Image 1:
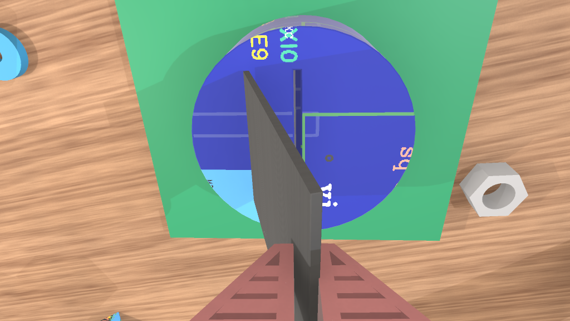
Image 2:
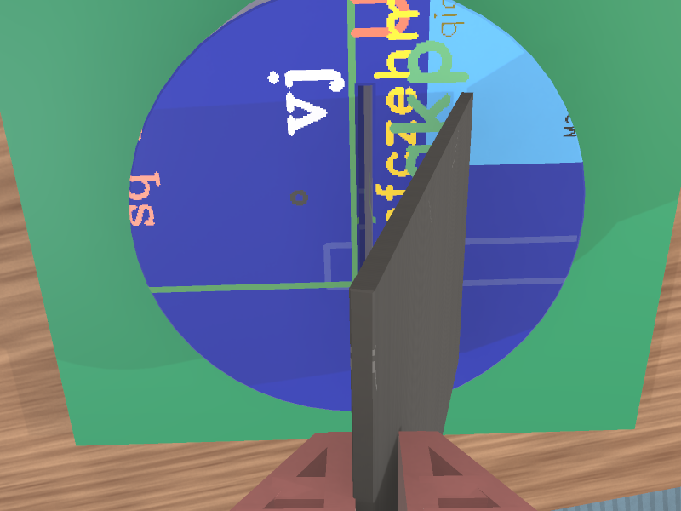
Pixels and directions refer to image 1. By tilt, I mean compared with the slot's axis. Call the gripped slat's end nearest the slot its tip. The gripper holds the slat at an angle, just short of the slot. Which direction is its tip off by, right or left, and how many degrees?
Left, 16 degrees

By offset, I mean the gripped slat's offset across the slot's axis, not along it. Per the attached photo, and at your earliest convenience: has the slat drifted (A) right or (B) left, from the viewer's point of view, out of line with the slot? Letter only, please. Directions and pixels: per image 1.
B

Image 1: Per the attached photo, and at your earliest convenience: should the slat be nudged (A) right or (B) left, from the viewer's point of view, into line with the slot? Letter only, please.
A
